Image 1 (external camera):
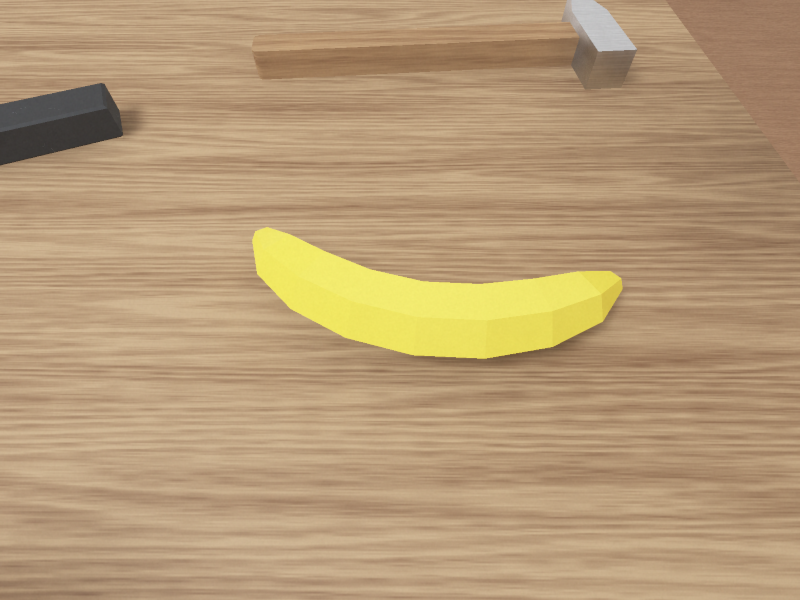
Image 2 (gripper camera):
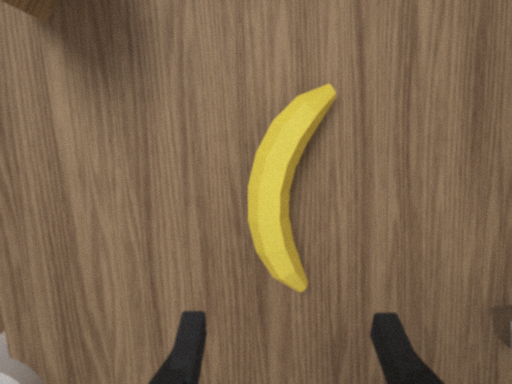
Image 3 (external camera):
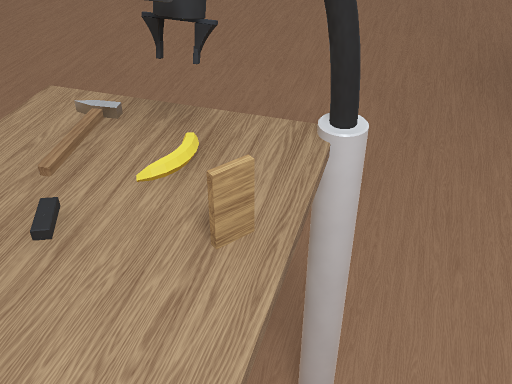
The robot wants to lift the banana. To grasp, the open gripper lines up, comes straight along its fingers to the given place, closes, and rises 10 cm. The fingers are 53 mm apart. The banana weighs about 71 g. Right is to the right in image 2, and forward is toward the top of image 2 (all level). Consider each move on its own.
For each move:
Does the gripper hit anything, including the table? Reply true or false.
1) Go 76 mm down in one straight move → false
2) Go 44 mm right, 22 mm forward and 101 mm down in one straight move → false
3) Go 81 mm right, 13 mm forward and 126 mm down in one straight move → false
